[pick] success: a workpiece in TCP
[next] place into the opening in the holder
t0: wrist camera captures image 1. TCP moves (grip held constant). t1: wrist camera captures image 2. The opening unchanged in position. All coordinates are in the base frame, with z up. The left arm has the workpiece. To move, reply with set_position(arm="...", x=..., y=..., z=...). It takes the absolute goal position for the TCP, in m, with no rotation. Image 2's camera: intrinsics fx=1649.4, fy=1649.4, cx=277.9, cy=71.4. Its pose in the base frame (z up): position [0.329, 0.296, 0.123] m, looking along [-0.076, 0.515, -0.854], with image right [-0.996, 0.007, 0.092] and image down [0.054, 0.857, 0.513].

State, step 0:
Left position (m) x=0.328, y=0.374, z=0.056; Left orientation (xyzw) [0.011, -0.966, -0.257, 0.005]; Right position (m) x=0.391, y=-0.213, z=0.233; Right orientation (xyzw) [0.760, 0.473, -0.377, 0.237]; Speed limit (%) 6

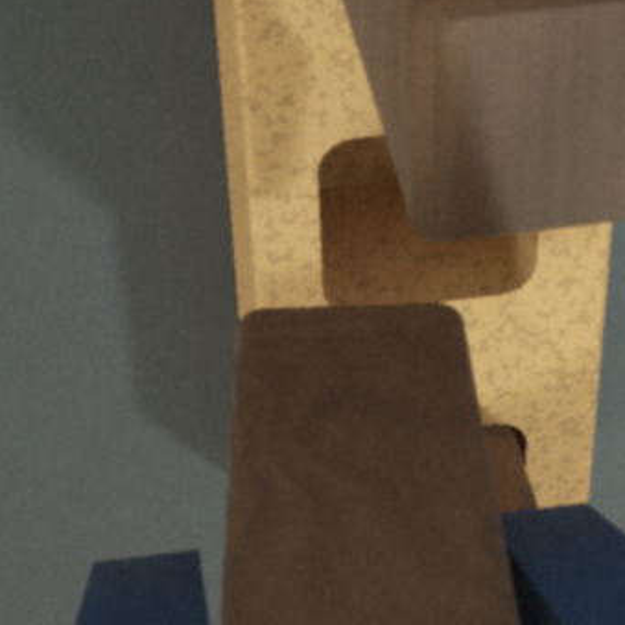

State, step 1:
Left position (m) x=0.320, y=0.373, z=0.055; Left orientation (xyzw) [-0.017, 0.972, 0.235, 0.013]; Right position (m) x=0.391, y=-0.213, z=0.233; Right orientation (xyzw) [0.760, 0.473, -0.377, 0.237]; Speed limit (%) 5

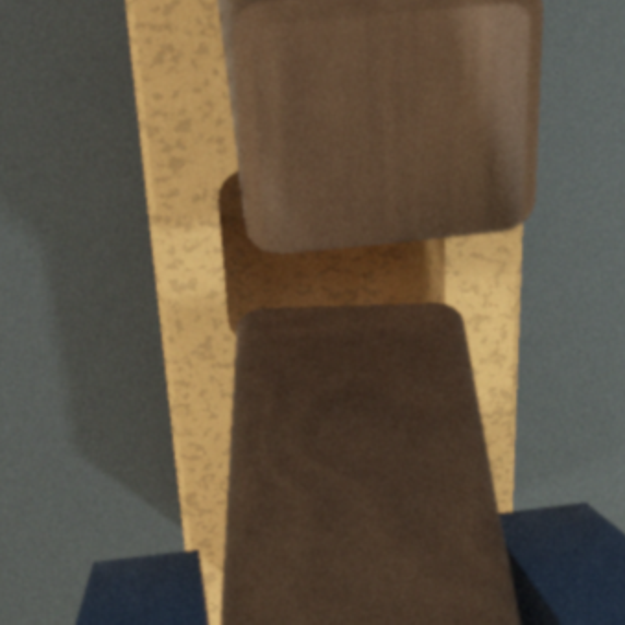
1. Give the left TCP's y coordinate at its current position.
0.373 m
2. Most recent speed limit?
5%
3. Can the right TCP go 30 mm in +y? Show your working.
Now at x=0.391, y=-0.213, z=0.233
Move by x=0.000, y=0.030, z=0.000
x: 0.391 + 0.000 = 0.391
y: -0.213 + 0.030 = -0.183
z: 0.233 + 0.000 = 0.233
So: set_position(arm="right", x=0.391, y=-0.183, z=0.233)
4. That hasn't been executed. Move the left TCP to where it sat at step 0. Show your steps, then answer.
Now at x=0.320, y=0.373, z=0.055
Move by x=0.008, y=0.001, z=0.001
x: 0.320 + 0.008 = 0.328
y: 0.373 + 0.001 = 0.374
z: 0.055 + 0.001 = 0.056
So: set_position(arm="left", x=0.328, y=0.374, z=0.056)
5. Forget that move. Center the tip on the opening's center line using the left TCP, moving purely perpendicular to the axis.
set_position(arm="left", x=0.319, y=0.372, z=0.055)
